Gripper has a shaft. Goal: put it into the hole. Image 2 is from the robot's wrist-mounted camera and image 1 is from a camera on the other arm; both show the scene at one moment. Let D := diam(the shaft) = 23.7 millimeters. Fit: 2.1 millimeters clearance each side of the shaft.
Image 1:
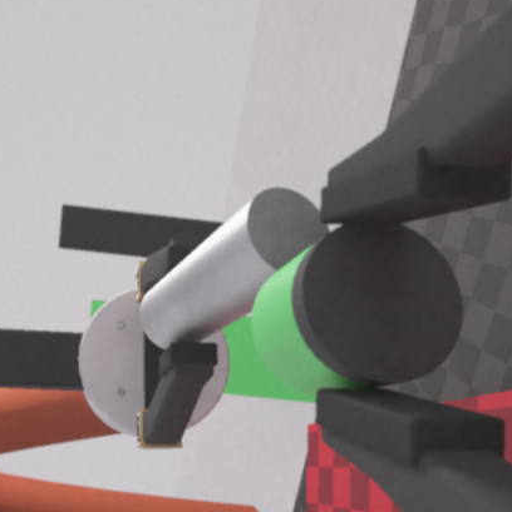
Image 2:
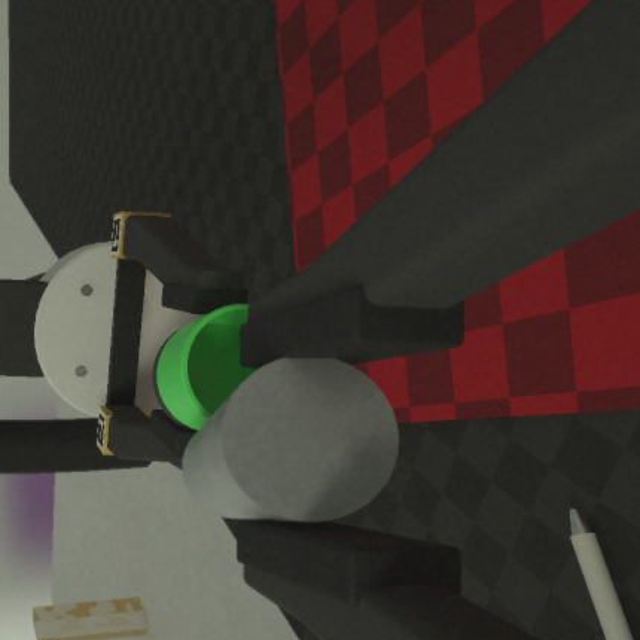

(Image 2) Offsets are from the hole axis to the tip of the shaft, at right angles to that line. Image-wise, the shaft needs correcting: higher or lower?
Higher
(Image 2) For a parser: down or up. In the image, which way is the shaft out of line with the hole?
down
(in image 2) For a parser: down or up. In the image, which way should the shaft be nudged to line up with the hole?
up
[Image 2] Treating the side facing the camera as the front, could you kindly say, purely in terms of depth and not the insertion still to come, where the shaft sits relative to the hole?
In front of it
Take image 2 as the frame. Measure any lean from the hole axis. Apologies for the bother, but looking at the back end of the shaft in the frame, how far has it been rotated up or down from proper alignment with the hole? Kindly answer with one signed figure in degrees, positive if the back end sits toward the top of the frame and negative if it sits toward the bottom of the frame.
+7°
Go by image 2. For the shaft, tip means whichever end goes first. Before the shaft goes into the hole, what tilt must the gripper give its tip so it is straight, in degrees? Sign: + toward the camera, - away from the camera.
+12°
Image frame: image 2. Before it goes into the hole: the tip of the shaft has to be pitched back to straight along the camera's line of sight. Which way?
Toward the lens
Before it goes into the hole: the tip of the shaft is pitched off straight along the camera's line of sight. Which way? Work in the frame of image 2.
Away from the lens
